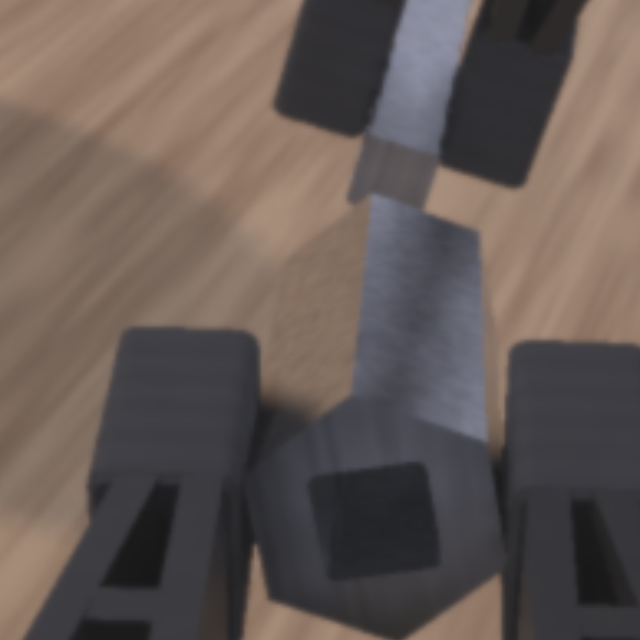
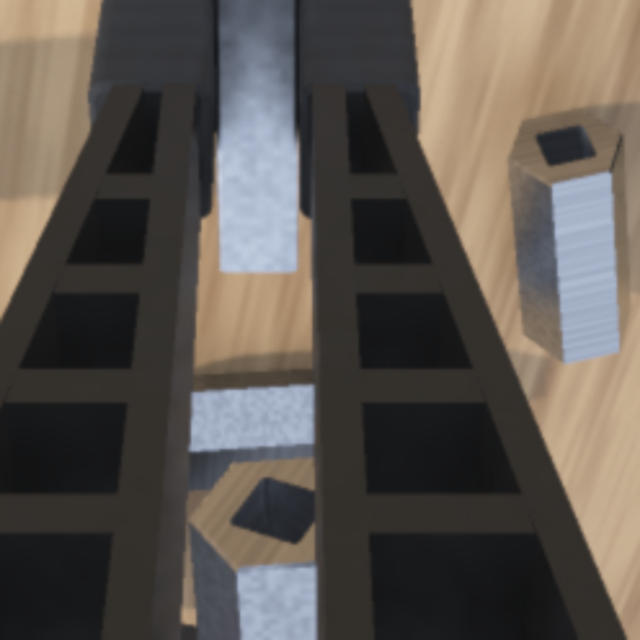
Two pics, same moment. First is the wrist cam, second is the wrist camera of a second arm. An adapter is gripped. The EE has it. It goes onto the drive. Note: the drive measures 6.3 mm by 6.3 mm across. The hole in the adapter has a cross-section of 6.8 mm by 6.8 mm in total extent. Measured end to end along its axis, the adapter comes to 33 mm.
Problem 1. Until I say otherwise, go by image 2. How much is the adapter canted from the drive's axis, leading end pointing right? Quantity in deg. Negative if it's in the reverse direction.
-3
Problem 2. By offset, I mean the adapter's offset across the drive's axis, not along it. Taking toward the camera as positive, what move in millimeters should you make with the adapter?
-2.3 mm
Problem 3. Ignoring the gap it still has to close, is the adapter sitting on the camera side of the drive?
Yes
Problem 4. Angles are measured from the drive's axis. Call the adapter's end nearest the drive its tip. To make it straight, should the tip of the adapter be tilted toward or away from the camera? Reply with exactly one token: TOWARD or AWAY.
TOWARD
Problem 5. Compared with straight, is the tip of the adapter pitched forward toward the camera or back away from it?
The tip is pitched back away from the camera.
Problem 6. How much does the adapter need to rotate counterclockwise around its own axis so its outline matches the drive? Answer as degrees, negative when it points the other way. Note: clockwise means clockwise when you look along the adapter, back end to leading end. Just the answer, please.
-27
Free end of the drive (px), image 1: (392, 179)
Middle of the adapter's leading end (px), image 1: (391, 296)
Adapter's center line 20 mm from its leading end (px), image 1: (382, 420)
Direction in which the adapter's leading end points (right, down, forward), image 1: [0.03, -0.34, 0.94]
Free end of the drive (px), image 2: (259, 247)
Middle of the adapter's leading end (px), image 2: (280, 509)
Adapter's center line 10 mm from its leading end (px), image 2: (285, 602)
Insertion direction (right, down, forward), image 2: [0.00, -0.92, -0.40]
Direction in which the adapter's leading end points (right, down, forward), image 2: [-0.05, -0.94, -0.34]
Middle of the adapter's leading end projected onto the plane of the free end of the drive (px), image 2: (279, 264)
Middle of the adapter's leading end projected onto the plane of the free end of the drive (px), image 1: (420, 161)
